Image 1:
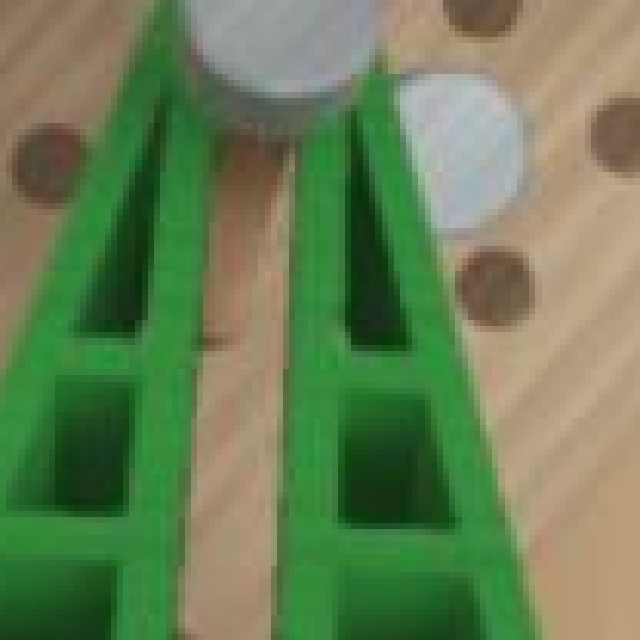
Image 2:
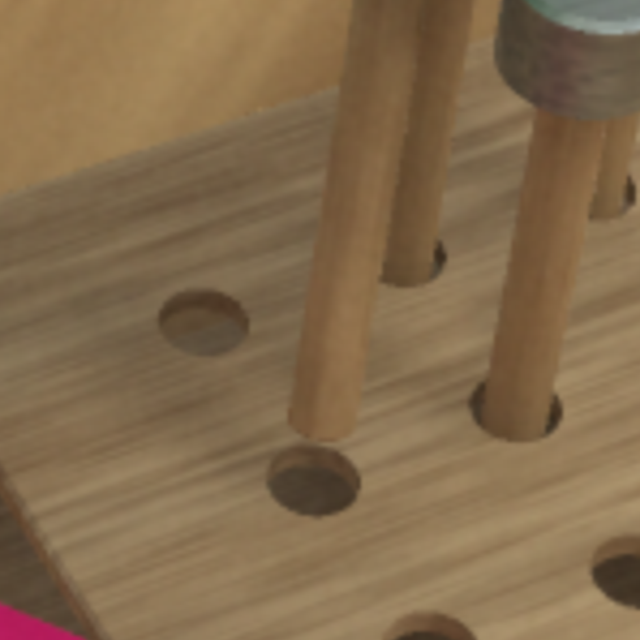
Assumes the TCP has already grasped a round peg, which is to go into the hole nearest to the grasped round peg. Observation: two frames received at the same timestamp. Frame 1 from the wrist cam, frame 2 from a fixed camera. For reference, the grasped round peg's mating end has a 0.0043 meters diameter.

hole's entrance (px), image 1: (207, 307)
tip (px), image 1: (215, 310)
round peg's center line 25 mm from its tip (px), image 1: (239, 203)
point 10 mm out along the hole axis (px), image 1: (223, 315)
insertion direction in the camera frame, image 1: [-0.21, 0.11, 0.97]
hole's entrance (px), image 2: (313, 480)
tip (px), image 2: (321, 426)
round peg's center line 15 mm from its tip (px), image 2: (354, 215)
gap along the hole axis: 5.2 mm
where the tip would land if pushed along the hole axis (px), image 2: (313, 479)
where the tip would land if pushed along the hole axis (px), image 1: (207, 306)
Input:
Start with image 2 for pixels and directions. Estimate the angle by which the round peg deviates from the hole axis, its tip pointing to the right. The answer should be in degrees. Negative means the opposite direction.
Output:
-1
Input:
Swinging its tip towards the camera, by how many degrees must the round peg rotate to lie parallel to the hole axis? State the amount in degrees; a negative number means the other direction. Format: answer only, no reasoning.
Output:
-19
